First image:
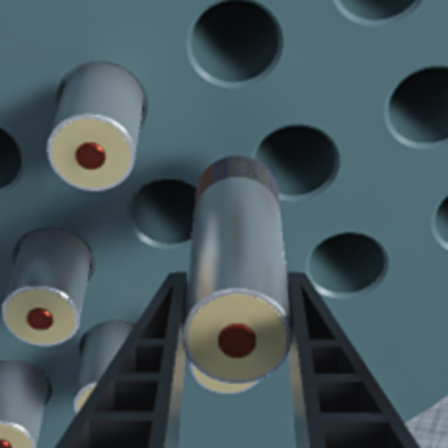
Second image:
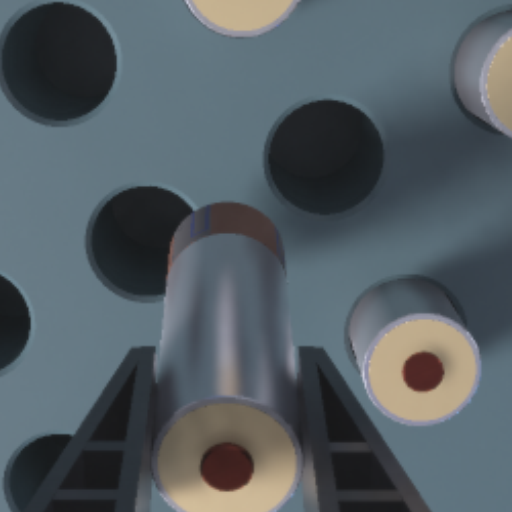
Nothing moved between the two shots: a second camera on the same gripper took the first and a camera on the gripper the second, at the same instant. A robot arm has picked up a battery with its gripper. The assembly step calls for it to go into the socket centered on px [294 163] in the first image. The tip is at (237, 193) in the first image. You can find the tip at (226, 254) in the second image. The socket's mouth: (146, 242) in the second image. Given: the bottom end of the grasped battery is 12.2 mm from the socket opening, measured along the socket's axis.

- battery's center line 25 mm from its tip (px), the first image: (237, 239)
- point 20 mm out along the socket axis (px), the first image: (299, 211)
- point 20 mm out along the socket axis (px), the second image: (139, 267)
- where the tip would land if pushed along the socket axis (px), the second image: (227, 240)
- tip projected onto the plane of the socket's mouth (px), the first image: (236, 165)

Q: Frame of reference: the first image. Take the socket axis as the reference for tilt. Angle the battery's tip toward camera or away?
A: toward

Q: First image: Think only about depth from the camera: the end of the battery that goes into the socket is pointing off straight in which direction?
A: Away from the camera

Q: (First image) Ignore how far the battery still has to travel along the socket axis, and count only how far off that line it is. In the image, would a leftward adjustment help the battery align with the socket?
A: No

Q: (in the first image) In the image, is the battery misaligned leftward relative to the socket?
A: Yes

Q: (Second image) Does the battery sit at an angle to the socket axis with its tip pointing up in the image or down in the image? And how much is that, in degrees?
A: 11 degrees up

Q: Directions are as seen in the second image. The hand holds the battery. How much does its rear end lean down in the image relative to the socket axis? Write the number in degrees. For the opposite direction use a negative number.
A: 11
